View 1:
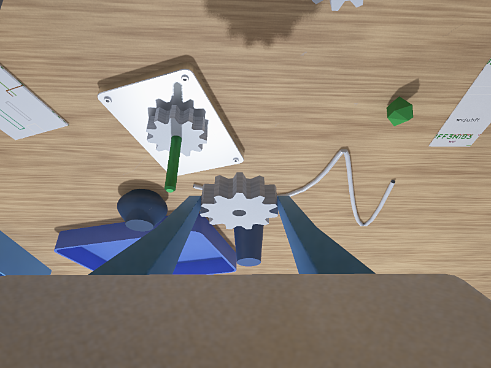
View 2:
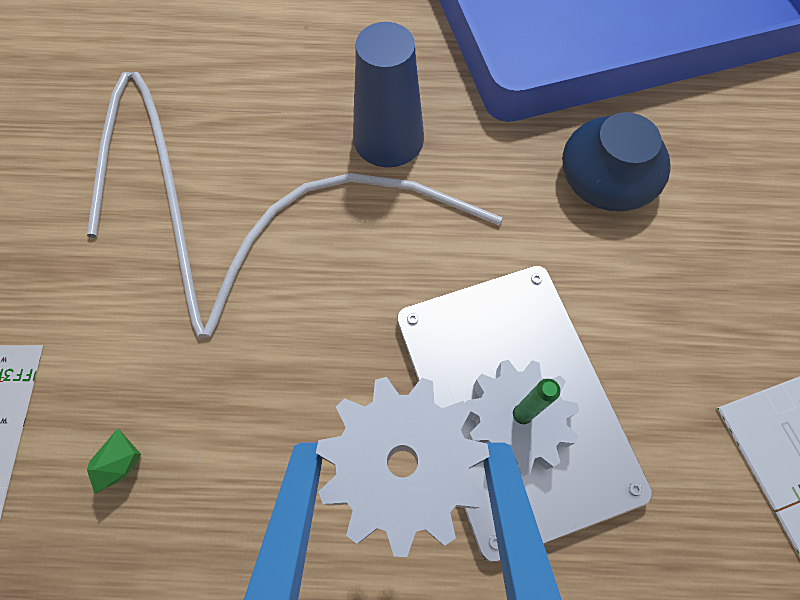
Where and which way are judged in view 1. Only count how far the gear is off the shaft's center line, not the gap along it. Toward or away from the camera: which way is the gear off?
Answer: Toward the camera
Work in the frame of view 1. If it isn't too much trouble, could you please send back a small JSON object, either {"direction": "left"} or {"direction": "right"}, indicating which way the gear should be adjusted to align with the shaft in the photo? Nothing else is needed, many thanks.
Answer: {"direction": "left"}
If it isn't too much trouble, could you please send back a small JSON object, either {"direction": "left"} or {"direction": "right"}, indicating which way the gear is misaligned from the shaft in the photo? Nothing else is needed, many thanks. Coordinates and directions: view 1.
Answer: {"direction": "right"}
